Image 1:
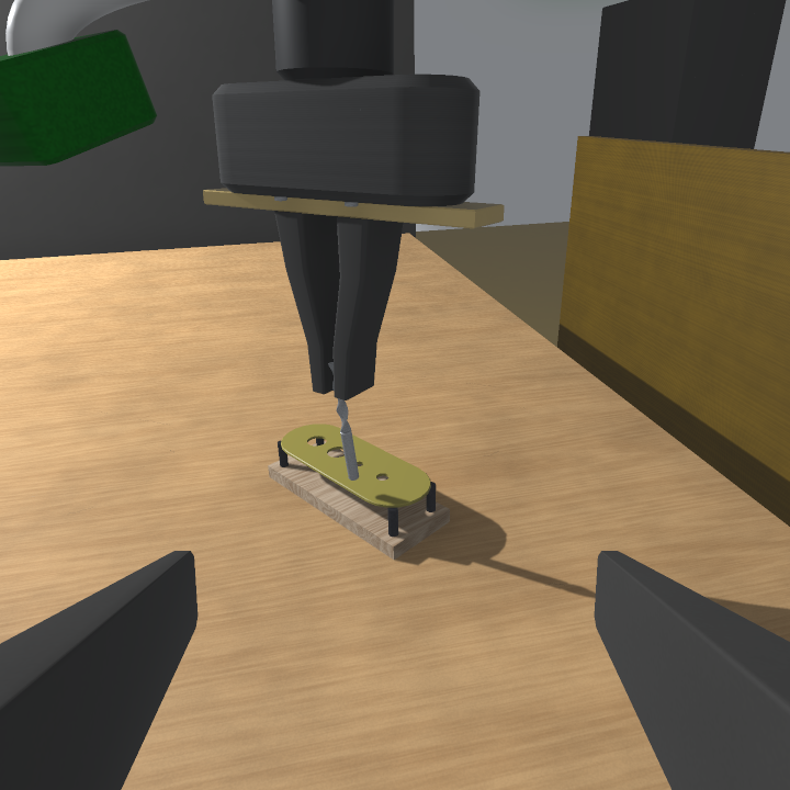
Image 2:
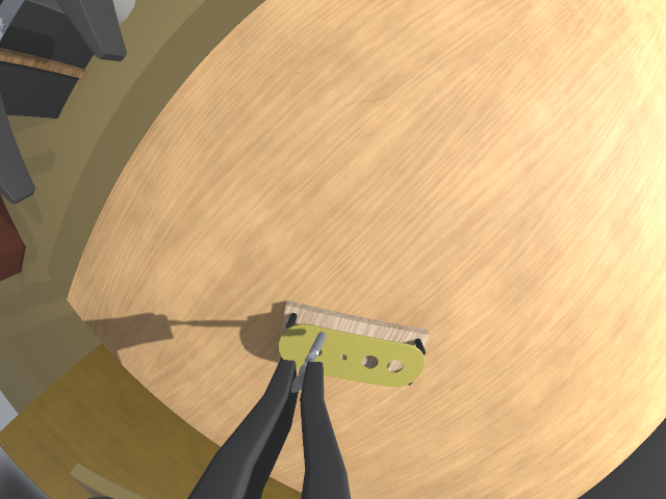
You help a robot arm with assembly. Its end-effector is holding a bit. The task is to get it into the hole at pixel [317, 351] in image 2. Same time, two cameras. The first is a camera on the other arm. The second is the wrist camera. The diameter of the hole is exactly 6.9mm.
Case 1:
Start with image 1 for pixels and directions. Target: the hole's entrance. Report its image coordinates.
[382, 476]
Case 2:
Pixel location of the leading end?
[353, 477]
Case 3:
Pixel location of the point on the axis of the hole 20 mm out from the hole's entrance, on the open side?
[381, 443]
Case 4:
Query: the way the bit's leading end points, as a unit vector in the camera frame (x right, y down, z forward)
[0.08, 0.78, 0.61]
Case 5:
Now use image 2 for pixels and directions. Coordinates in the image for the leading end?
[322, 335]
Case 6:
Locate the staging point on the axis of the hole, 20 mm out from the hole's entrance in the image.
[314, 369]
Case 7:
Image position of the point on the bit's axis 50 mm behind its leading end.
[305, 369]
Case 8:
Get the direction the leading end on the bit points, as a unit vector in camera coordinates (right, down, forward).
[0.10, -0.04, 0.99]
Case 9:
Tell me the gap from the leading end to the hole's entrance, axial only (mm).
9 mm
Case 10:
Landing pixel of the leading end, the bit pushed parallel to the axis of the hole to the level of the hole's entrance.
[323, 328]
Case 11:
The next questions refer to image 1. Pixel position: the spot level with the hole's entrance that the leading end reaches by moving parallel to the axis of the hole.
[354, 492]
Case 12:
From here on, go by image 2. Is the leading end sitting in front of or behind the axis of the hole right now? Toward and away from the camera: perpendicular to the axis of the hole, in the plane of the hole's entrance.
In front
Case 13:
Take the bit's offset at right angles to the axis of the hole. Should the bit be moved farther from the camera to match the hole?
Yes
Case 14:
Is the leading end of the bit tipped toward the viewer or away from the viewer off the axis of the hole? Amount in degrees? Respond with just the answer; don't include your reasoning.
Away, 12 deg
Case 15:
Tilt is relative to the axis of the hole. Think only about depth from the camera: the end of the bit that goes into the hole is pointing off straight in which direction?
Away from the camera
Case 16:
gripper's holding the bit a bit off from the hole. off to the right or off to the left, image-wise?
to the right
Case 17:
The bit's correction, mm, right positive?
-1 mm
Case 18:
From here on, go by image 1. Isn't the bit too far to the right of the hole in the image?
No
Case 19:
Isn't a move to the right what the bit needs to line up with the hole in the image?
Yes
